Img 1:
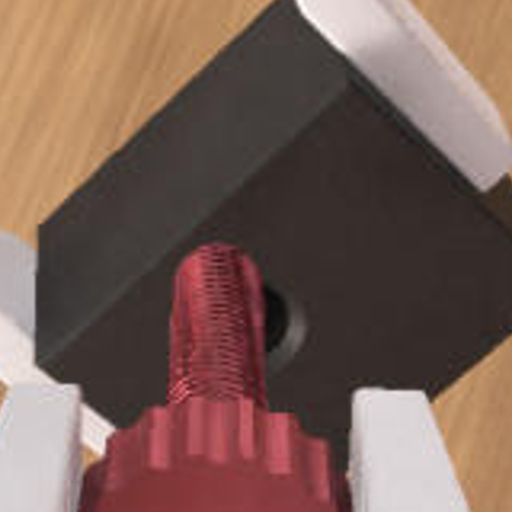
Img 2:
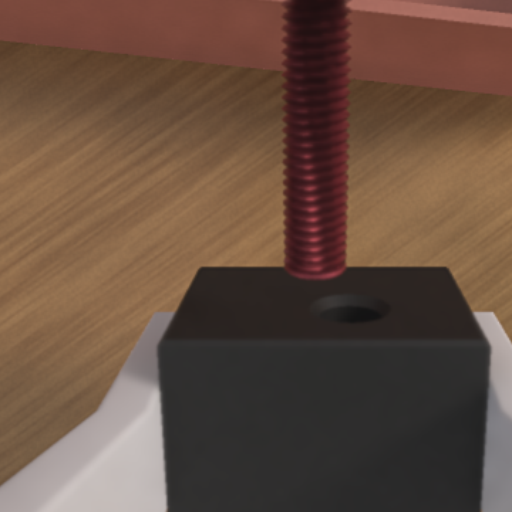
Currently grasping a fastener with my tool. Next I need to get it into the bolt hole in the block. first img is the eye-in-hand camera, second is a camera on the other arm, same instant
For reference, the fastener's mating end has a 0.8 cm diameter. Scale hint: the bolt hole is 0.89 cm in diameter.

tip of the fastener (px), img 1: [218, 282]
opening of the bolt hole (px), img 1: [246, 328]
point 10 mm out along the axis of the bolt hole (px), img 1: [256, 384]
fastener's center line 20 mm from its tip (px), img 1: [216, 389]
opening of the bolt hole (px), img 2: [350, 308]
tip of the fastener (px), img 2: [315, 267]
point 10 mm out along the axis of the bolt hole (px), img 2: [351, 239]
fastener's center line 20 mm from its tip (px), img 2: [316, 110]
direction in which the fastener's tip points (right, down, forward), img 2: [-0.01, 0.93, 0.37]
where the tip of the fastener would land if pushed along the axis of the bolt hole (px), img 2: [315, 334]
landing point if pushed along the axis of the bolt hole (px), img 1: [210, 235]

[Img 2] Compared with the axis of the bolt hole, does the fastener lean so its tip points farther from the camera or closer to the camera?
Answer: farther

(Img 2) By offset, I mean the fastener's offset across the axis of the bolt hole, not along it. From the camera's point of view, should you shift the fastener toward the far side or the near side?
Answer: The far side

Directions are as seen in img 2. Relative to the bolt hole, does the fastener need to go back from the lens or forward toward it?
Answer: Back from the lens, 10 mm.
